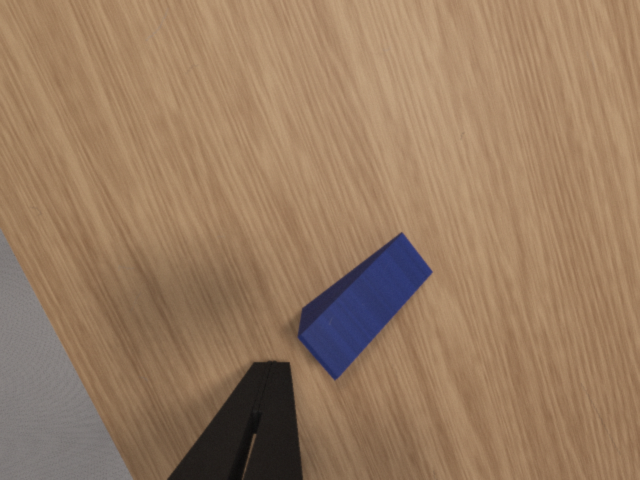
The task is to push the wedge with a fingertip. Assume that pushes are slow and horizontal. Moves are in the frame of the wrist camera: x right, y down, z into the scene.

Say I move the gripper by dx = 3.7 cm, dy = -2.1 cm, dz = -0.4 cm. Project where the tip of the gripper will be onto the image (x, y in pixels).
[346, 330]

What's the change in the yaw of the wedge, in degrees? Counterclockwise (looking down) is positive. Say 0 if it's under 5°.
29
